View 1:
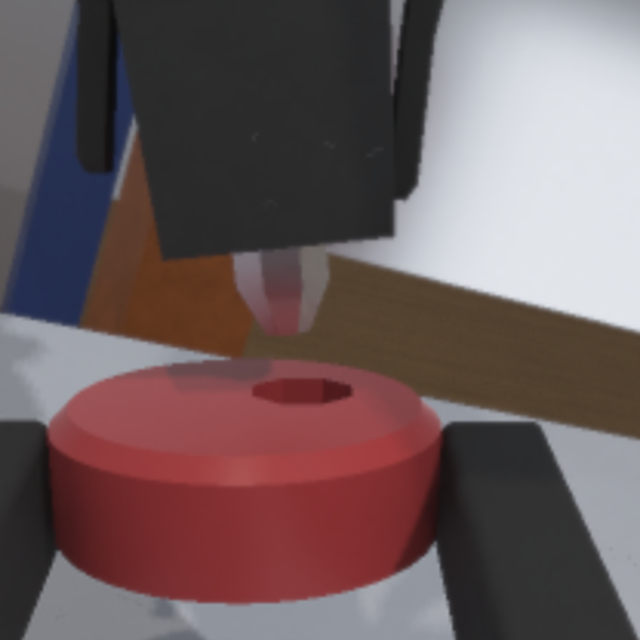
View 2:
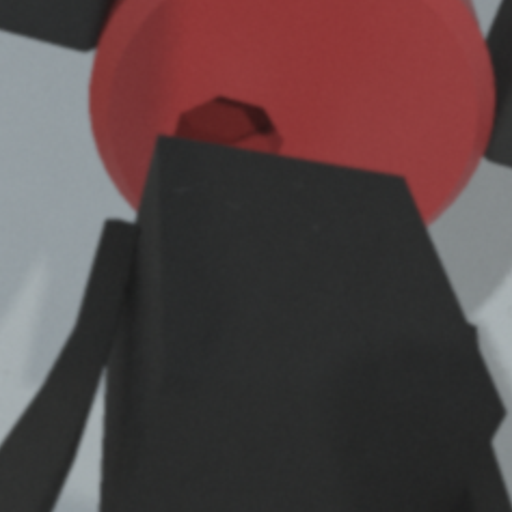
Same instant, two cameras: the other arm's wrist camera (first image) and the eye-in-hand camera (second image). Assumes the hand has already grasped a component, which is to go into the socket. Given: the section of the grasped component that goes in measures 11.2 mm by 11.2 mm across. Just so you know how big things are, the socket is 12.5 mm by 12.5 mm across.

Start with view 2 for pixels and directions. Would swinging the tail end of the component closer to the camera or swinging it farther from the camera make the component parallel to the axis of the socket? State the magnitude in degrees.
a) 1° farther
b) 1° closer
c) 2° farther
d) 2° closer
d

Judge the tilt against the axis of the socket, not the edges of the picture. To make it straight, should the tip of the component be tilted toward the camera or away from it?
The tip should be tilted 2° away from the camera.

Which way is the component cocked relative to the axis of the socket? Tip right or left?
left
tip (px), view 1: (287, 330)
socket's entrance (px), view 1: (302, 390)
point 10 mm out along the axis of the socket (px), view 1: (302, 312)
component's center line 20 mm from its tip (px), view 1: (270, 165)
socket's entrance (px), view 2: (226, 145)
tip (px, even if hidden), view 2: (241, 185)
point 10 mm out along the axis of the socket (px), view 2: (226, 194)
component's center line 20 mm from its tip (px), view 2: (260, 302)
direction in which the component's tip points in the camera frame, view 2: [-0.16, -0.68, 0.72]
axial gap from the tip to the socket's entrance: 0.77 cm
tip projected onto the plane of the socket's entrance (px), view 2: (241, 148)
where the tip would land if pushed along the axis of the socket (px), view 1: (288, 390)
